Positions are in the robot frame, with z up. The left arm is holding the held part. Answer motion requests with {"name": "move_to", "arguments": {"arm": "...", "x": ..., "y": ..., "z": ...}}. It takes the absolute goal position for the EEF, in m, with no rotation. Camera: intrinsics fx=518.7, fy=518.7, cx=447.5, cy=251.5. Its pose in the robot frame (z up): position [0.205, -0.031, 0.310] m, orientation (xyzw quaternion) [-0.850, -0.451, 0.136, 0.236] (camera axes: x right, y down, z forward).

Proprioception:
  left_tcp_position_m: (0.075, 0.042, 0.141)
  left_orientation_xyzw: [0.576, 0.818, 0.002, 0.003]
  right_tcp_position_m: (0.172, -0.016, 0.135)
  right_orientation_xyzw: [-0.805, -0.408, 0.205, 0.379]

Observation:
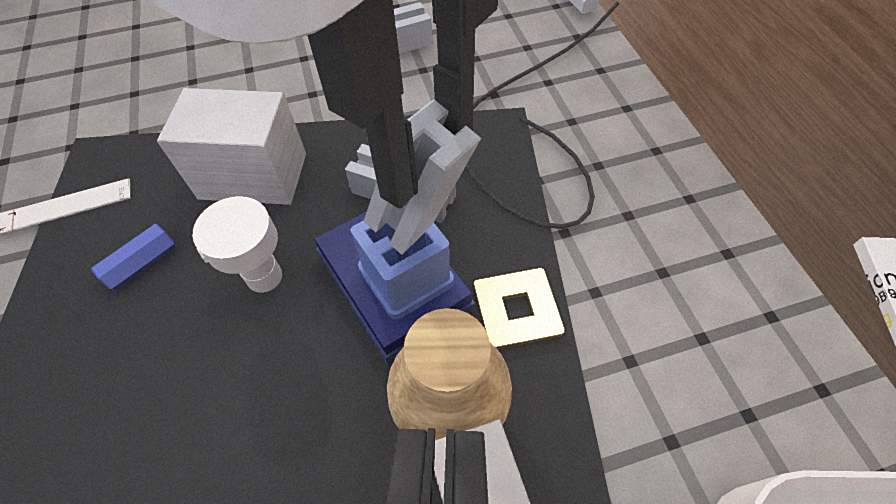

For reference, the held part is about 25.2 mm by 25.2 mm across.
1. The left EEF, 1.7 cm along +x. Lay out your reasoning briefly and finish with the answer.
Now at (0.075, 0.042, 0.141)
Move by (0.017, 0.000, 0.000)
x: 0.075 + 0.017 = 0.092
y: 0.042 + 0.000 = 0.042
z: 0.141 + 0.000 = 0.141
Answer: {"name": "move_to", "arguments": {"arm": "left", "x": 0.092, "y": 0.042, "z": 0.141}}
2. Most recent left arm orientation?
[0.576, 0.818, 0.002, 0.003]
